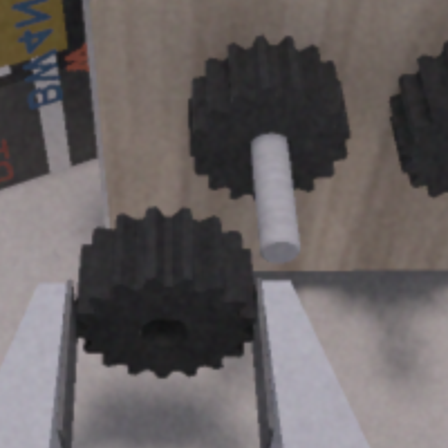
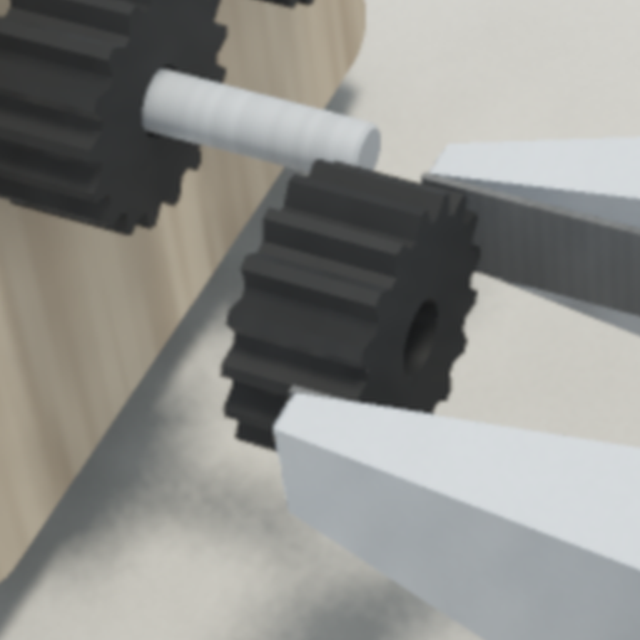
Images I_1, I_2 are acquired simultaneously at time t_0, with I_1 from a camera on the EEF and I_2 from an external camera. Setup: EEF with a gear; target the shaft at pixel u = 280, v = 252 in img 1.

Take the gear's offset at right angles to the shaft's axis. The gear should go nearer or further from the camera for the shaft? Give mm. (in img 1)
Nearer, 0.7 mm.
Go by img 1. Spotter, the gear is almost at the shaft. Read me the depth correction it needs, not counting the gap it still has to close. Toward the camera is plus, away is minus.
+0.7 mm
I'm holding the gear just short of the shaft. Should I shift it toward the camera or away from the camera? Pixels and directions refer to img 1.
I should shift it toward the camera.
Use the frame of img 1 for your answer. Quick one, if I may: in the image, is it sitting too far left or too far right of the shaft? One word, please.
left
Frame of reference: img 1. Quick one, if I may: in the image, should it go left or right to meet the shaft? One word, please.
right
